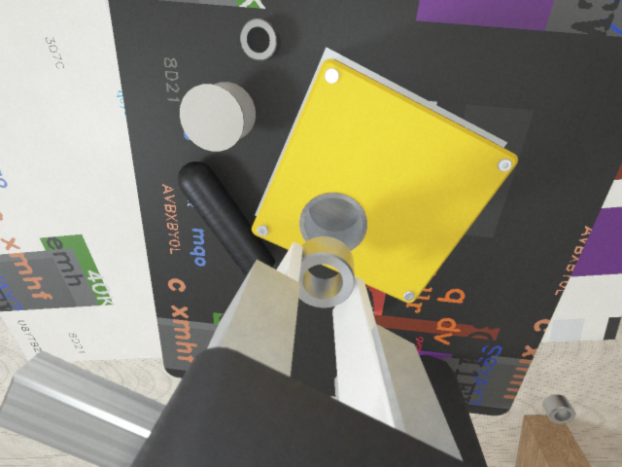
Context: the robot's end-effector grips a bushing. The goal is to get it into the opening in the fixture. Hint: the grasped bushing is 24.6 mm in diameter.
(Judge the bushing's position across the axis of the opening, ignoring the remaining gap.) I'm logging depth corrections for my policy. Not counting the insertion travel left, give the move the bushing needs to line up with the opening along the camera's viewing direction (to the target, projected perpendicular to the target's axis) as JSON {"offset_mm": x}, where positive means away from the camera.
{"offset_mm": -7.3}

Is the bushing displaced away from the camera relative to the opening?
Yes

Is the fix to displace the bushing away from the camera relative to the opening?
No

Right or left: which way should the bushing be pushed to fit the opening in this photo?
It should be pushed to the right.

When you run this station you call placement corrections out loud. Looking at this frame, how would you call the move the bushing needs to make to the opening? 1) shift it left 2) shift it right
2
